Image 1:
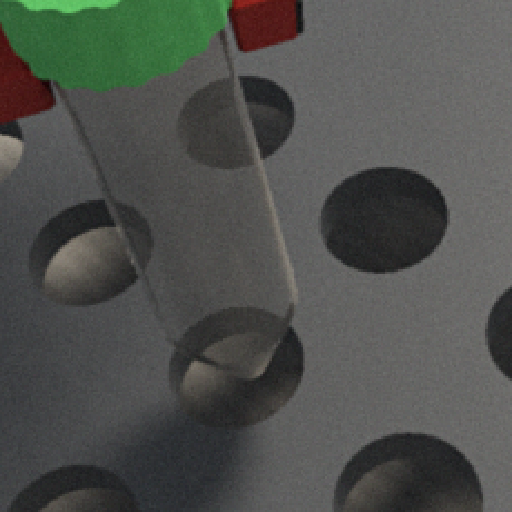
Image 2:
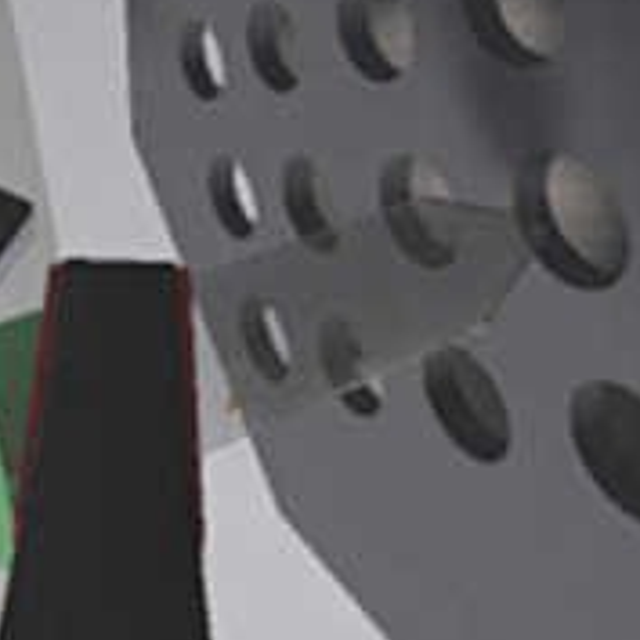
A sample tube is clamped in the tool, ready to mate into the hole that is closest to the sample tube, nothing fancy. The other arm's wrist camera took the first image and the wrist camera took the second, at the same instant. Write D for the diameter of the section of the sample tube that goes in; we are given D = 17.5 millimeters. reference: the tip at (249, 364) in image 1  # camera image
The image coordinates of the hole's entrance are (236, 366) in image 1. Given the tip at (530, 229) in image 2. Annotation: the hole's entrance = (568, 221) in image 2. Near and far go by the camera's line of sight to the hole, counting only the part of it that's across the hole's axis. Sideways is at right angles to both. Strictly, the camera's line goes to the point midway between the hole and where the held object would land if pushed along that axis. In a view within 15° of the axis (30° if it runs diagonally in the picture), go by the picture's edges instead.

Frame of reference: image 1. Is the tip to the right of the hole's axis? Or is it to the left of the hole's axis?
Right

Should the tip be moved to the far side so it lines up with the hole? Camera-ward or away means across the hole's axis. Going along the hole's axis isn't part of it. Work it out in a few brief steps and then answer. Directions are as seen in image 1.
Image 1: tip at (249, 364), hole at (236, 366)
Image 2: tip at (530, 229), hole at (568, 221)
Let g be the gap along the axis, d the offset away from image 1's camera, and s the offset to the right in image 1
s ≈ 1.8 mm
In image 1 it looks -0.5 mm out along the axis: 0.52 g + 0.85 d - 0.01 s = -0.5
In image 2 it looks 4.9 mm out along the axis: 0.71 g - 0.48 d + 0.51 s = 4.9
Solving: g = 3.7 mm, d = -2.8 mm
So: Yes
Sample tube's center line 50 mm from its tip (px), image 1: (166, 129)
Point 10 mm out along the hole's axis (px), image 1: (222, 328)
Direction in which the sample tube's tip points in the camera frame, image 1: [0.14, 0.62, 0.77]
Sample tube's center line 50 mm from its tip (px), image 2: (221, 352)
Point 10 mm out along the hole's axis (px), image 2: (516, 242)
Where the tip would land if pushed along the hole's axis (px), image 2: (549, 222)
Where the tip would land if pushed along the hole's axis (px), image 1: (254, 378)

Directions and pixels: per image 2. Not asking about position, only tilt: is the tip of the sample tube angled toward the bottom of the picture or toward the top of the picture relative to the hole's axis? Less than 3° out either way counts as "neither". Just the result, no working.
neither
